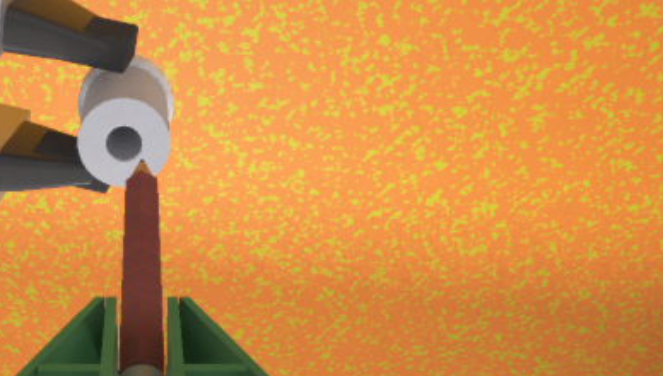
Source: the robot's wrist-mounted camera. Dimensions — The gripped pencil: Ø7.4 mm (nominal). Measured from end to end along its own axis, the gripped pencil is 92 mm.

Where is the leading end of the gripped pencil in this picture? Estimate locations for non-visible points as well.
[142, 160]

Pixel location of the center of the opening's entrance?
[123, 143]

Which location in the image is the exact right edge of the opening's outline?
[142, 144]

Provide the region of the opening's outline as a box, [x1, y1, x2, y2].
[105, 126, 142, 161]

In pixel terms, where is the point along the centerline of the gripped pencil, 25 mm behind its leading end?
[142, 209]

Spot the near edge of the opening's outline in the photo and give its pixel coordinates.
[124, 126]

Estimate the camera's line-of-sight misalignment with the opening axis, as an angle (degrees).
21

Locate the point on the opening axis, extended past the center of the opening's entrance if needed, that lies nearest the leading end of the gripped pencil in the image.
[122, 175]

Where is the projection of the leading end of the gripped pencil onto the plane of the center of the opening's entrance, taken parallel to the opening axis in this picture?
[142, 129]

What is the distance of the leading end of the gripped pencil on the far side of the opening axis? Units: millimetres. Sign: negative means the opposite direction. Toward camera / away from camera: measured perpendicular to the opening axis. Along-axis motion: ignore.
-3.5

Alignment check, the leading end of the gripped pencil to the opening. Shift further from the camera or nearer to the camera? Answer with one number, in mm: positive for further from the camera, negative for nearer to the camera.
3.5

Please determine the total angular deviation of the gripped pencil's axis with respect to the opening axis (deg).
0
